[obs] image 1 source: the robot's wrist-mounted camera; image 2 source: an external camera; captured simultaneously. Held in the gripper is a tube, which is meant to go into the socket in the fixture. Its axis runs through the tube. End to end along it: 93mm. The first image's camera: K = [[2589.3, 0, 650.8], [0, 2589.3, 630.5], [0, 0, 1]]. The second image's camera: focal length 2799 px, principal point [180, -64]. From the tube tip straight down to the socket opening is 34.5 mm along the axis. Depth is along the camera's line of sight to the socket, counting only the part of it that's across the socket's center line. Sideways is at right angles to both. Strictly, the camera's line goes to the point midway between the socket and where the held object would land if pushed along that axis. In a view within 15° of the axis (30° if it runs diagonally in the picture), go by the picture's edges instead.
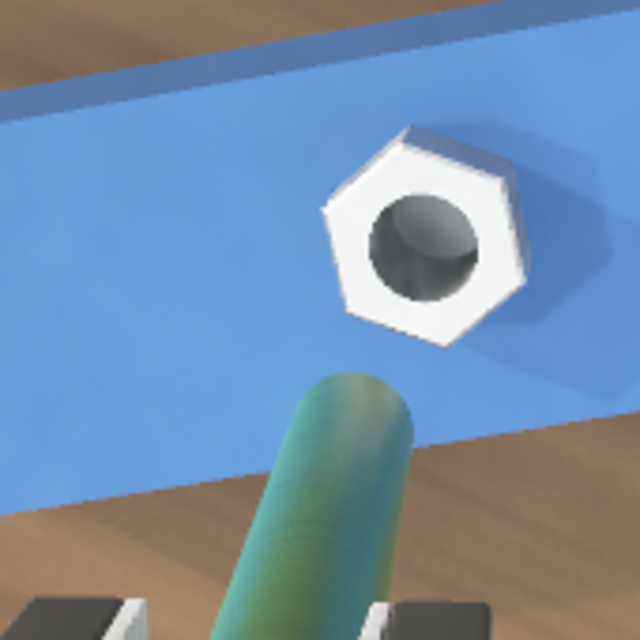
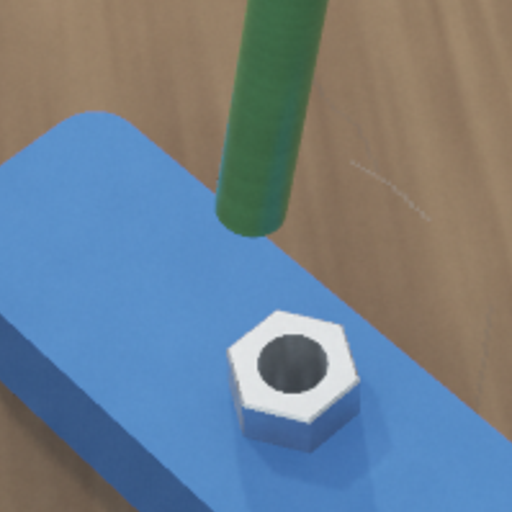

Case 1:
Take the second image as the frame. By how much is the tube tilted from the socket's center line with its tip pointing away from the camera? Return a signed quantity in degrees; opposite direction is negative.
+1
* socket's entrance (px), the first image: [423, 248]
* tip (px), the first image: [352, 432]
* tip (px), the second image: [250, 207]
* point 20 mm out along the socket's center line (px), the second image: [289, 269]
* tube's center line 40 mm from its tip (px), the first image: [312, 587]
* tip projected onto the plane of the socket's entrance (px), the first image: [412, 301]
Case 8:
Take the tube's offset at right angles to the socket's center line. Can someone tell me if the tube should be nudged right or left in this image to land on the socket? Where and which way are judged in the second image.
It should be nudged right.
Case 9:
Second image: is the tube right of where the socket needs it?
no
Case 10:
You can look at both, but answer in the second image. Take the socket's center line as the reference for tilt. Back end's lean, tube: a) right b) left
a
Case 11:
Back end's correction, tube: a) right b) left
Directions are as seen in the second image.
b
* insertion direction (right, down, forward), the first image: [0.04, -0.38, 0.92]
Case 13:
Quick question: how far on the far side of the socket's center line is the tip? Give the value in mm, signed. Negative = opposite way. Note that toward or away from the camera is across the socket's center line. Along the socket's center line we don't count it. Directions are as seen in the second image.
-1.4
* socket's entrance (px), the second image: [292, 363]
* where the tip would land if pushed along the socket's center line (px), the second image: [258, 374]
